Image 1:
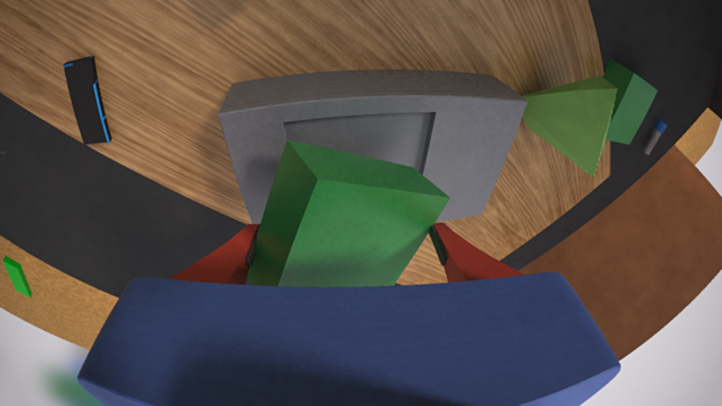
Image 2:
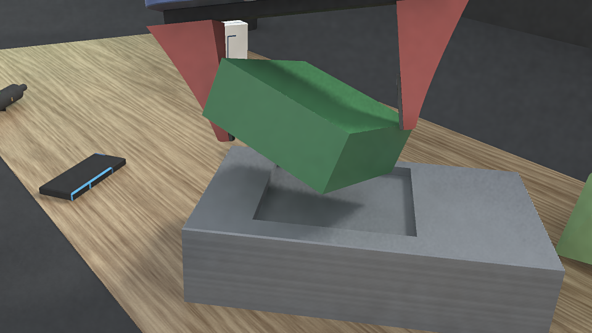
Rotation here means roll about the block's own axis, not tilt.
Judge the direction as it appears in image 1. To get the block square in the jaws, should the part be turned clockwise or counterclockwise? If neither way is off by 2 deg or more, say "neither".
Counterclockwise
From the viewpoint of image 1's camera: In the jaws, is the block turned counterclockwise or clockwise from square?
Clockwise
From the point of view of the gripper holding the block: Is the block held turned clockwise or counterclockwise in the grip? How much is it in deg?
Clockwise, 26 deg
